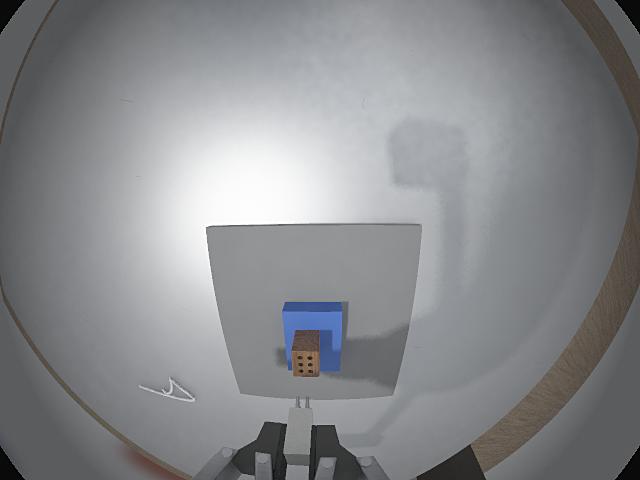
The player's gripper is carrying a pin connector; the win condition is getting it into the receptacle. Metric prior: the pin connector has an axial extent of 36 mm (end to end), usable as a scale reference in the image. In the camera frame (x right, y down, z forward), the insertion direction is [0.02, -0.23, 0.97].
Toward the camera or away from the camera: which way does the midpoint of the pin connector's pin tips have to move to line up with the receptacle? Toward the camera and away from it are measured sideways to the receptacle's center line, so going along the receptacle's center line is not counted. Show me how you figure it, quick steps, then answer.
Tip at (303, 402), receptacle at (305, 365)
Gap along the axis ≈ 12.1 mm
Pushed straight in, it lands at (304, 386)
Its miss has a component of 21.3 px away from the camera
Scale that way ≈ 1.18 px/mm
Offset = 21.3 / 1.18 = 18.1 mm
Answer: Toward
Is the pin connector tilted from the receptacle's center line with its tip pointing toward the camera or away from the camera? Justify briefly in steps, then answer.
If it were straight, the pin connector would be seen about 53° from end-on
It's seen about 56° from end-on
Its back end leans 56 - 53 = 3° away from the camera, so its tip points toward the camera
Answer: Toward
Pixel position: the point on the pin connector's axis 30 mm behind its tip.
(298, 450)
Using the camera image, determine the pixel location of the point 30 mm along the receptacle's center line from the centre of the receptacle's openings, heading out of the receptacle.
(301, 409)
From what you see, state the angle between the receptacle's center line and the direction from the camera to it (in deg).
44 degrees
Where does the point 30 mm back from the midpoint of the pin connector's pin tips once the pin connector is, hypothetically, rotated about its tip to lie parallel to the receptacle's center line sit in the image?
(298, 449)
